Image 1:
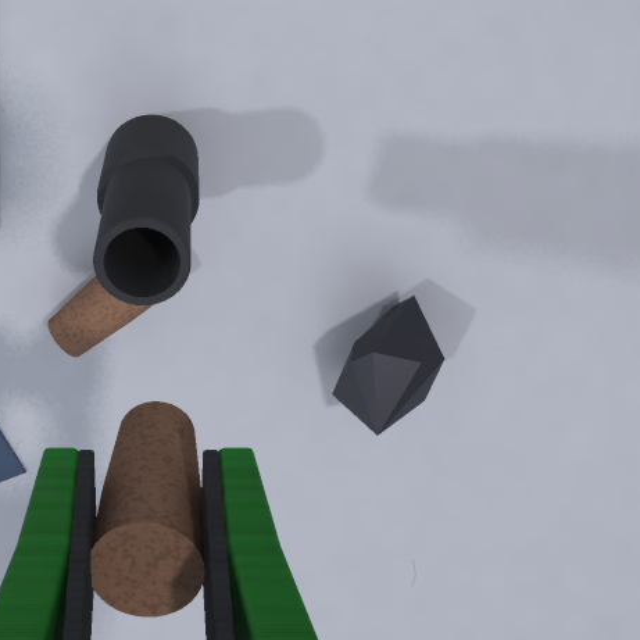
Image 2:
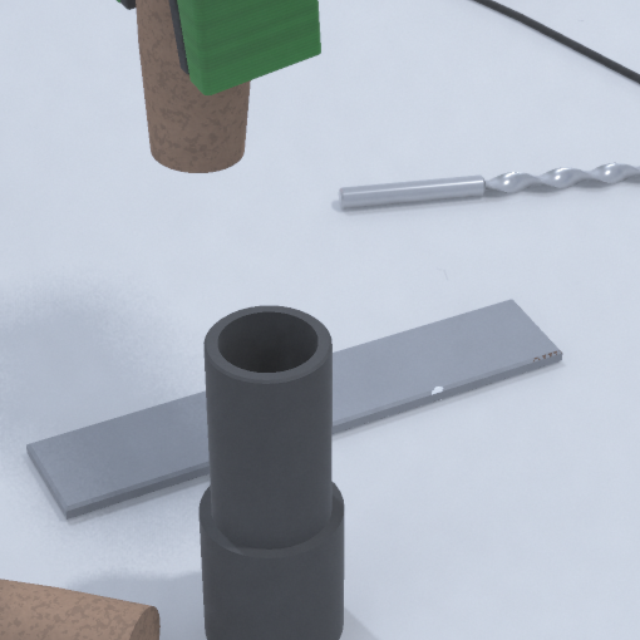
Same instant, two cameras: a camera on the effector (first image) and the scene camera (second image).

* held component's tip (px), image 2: [197, 149]
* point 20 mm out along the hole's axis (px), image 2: [265, 233]
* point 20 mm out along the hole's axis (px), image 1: [137, 311]
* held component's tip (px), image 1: [156, 434]
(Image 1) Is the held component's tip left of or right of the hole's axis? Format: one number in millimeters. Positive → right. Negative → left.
4.8
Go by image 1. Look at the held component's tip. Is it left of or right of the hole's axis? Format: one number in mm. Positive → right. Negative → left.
4.8
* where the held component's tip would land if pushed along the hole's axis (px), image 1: [162, 317]
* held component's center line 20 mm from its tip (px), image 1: [150, 509]
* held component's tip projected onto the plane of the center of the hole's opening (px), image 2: [208, 380]
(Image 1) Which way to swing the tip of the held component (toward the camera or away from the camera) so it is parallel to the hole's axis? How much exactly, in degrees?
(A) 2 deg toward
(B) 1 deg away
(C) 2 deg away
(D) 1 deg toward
A
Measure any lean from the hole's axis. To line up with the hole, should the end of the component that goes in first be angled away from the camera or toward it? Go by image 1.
toward
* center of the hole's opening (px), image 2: [268, 341]
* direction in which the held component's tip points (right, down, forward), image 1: [0.05, -0.37, 0.93]
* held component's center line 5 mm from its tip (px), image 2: [197, 117]
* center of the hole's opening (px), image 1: [141, 262]
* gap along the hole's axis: 40.3 mm
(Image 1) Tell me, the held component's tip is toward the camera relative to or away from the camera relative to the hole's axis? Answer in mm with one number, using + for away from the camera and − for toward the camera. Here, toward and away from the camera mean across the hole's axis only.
11.7
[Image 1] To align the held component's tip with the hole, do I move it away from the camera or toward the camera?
toward
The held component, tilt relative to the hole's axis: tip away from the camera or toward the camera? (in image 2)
toward
